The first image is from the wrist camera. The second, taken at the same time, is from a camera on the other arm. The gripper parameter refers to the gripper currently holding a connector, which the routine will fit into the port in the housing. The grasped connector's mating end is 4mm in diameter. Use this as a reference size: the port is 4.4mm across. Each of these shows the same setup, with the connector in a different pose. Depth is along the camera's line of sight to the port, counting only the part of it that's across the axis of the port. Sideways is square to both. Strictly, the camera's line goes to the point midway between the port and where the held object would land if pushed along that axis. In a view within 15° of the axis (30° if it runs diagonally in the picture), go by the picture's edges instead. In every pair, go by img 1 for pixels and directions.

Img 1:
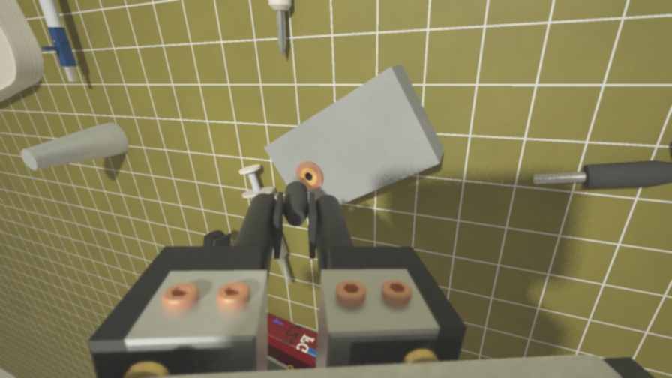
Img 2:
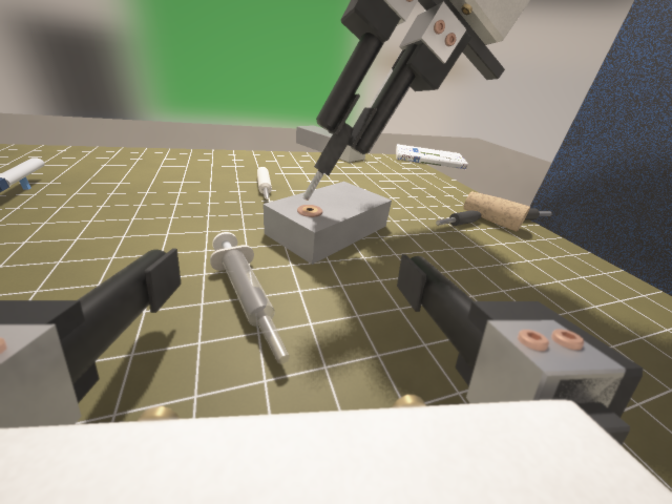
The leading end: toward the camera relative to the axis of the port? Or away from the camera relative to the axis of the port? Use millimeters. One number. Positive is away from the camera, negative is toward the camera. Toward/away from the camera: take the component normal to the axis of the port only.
+2.2

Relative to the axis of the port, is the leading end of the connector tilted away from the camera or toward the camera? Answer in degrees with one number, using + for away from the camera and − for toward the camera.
+26

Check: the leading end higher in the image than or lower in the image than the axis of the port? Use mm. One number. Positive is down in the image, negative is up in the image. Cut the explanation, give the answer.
-2.3

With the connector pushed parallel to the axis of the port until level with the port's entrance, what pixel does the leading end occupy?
(303, 175)

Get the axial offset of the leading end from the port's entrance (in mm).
6.2 mm

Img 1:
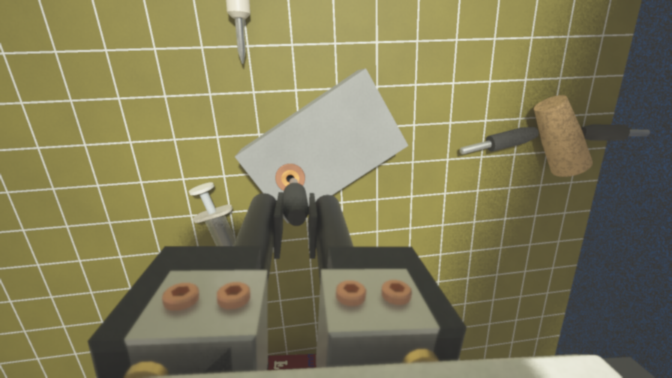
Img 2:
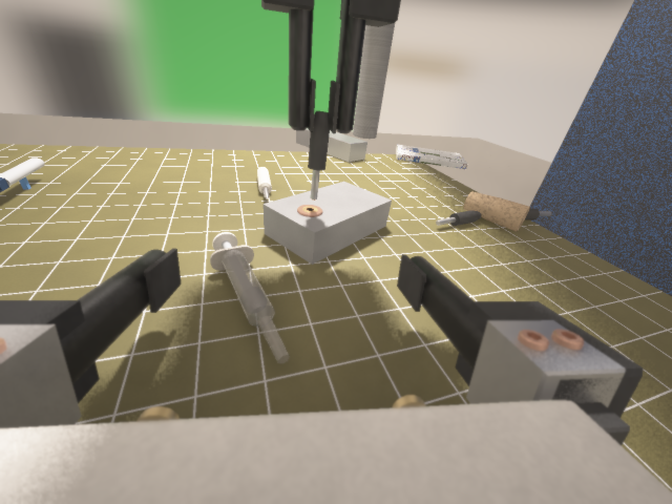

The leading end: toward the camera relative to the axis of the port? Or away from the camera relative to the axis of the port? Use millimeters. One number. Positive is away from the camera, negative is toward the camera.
-0.3

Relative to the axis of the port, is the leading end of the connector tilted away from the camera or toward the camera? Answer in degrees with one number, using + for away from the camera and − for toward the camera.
+1

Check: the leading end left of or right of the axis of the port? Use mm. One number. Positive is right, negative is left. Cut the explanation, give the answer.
+1.7

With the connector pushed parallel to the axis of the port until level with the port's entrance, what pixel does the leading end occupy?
(293, 178)

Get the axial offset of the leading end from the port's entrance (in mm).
6.2 mm

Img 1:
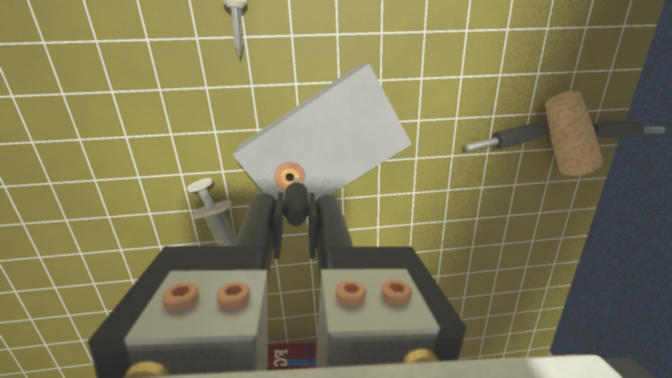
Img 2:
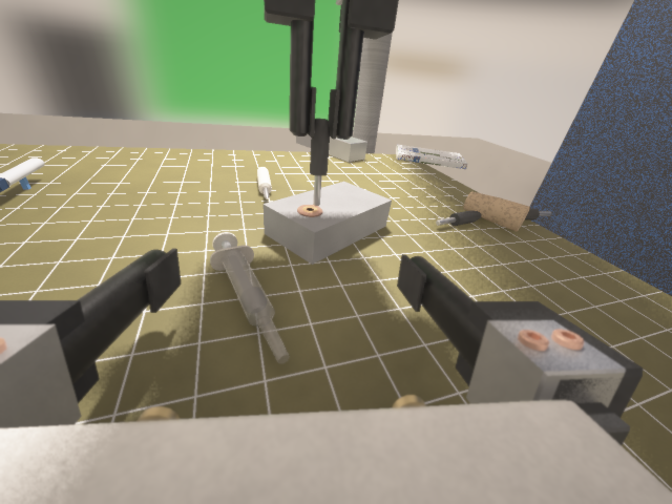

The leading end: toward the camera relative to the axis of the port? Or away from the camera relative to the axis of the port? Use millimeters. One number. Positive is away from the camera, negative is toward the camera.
+0.8

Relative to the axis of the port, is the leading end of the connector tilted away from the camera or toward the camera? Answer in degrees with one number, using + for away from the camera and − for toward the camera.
+5

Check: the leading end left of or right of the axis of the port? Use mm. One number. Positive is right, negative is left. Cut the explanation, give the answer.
+3.5

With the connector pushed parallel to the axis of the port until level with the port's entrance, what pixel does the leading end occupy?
(296, 179)

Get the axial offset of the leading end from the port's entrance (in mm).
2.9 mm
